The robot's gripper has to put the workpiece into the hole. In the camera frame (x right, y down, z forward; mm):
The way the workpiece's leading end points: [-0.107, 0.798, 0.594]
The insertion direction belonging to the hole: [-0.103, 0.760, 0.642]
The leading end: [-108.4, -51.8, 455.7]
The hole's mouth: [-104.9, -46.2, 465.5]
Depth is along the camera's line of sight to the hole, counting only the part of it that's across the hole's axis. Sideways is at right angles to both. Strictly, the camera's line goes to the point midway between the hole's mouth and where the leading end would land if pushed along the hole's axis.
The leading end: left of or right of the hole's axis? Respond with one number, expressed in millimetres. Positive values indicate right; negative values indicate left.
-5.3
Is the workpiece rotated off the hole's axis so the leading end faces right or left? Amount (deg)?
Left, 1°
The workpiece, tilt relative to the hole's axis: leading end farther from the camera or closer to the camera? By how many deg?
Closer, 3°
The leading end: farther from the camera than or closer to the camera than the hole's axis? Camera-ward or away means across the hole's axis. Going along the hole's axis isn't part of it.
Closer
